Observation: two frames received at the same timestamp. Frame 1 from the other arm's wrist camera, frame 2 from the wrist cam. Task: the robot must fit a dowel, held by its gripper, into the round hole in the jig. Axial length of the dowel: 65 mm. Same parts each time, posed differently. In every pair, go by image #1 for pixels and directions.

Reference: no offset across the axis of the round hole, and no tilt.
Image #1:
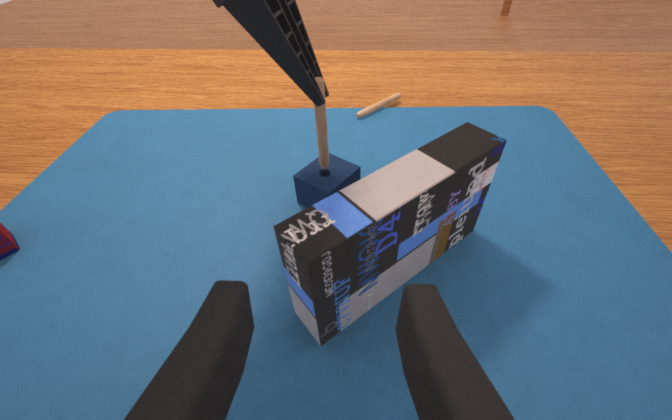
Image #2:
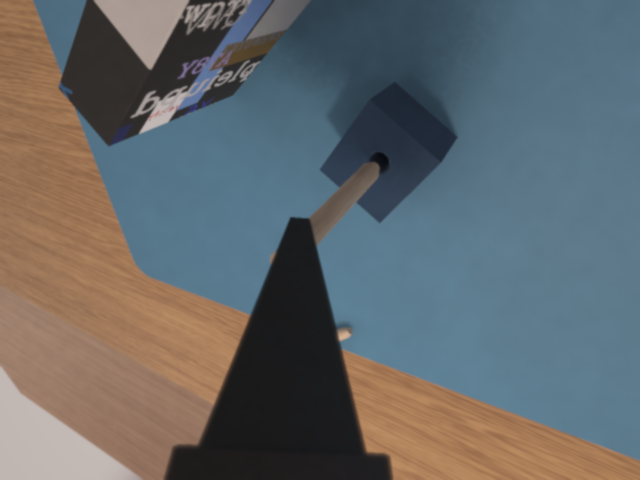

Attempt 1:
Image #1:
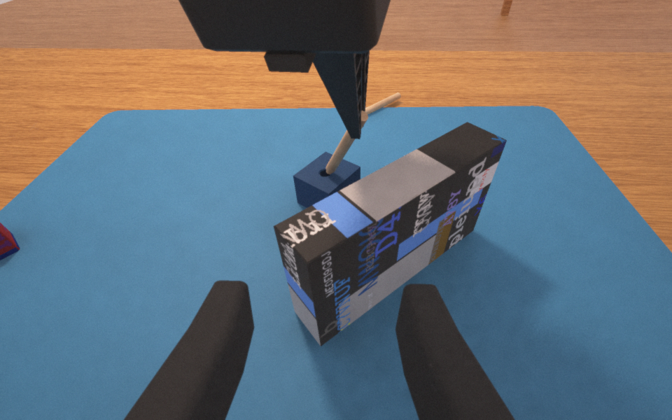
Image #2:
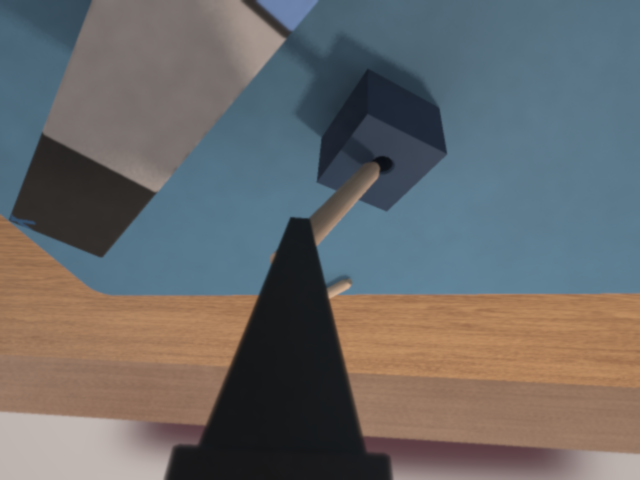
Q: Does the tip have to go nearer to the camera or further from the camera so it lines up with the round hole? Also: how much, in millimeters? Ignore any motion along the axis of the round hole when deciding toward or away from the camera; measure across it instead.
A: Further, 0.9 mm
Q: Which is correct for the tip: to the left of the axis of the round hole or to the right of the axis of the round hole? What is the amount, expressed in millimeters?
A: Right, 2.9 mm
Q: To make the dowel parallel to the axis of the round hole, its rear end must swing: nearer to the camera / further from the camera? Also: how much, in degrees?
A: Further, 23°
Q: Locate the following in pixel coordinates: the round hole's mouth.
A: (325, 172)
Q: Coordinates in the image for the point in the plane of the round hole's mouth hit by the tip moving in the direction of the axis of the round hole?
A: (329, 173)

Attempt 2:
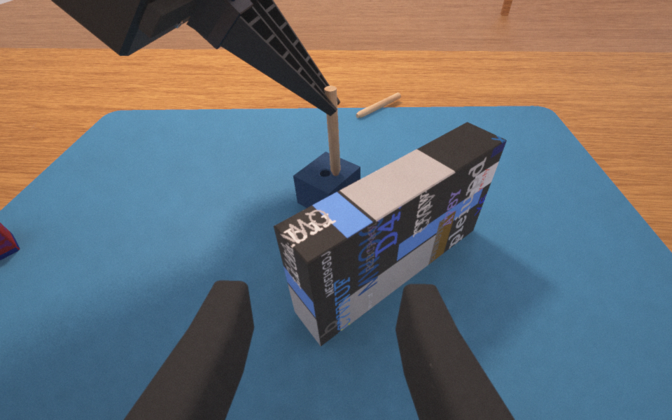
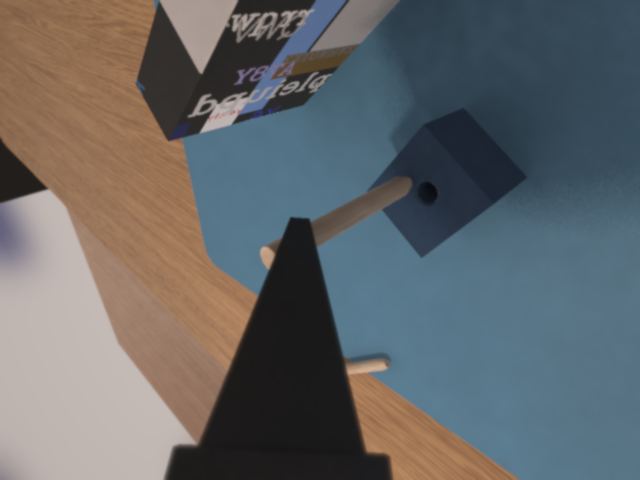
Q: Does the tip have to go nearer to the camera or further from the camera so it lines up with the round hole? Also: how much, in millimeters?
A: Further, 2.6 mm
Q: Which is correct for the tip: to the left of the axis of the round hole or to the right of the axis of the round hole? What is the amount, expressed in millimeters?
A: Right, 7.9 mm
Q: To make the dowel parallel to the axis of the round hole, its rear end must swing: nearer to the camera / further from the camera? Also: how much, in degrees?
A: 0°
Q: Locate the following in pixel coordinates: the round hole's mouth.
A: (325, 172)
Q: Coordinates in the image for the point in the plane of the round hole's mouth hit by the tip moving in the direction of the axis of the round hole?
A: (335, 174)

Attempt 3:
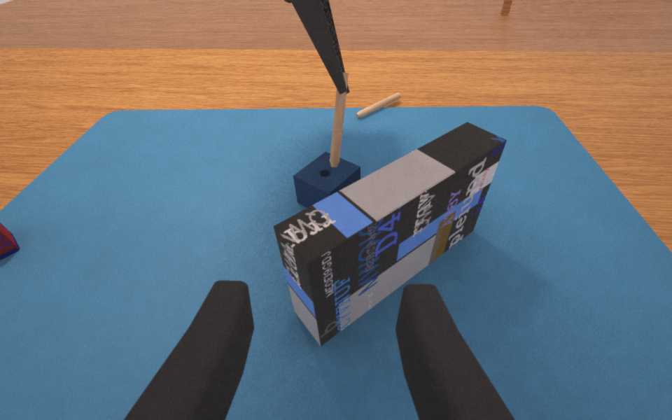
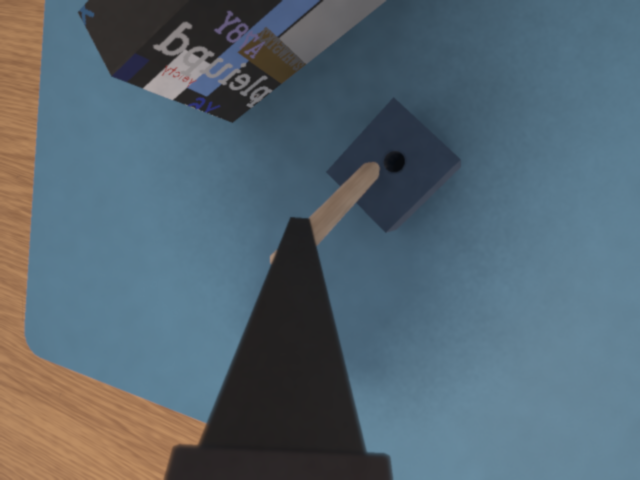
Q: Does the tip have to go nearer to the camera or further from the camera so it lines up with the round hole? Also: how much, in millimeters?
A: Nearer, 2.7 mm
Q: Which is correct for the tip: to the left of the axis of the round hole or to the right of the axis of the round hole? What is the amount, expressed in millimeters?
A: Right, 6.9 mm
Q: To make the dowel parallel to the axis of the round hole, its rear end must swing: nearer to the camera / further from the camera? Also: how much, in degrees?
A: Nearer, 29°
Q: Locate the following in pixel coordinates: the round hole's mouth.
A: (325, 172)
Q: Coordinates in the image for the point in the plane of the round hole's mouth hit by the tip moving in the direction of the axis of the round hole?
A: (334, 169)

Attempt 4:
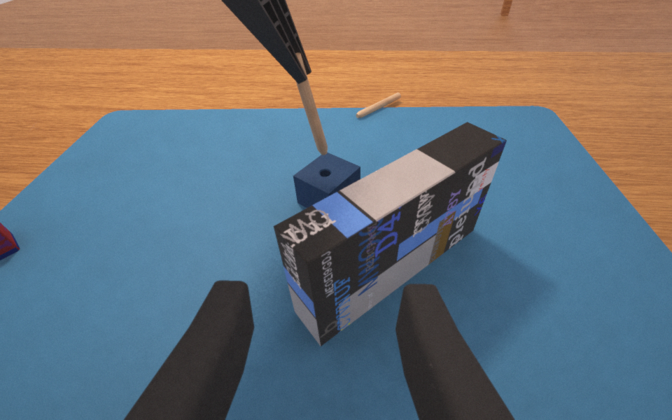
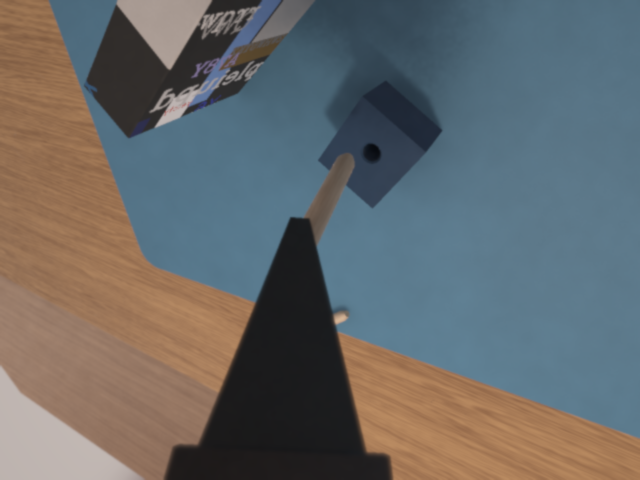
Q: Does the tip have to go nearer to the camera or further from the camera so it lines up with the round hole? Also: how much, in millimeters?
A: Further, 6.0 mm
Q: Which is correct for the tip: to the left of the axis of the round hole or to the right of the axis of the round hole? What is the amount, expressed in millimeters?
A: Right, 0.4 mm
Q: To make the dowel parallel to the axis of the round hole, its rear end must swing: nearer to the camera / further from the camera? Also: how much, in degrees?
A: Nearer, 4°
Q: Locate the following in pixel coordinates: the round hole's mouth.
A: (325, 172)
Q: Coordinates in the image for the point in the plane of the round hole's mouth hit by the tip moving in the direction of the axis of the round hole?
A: (326, 177)
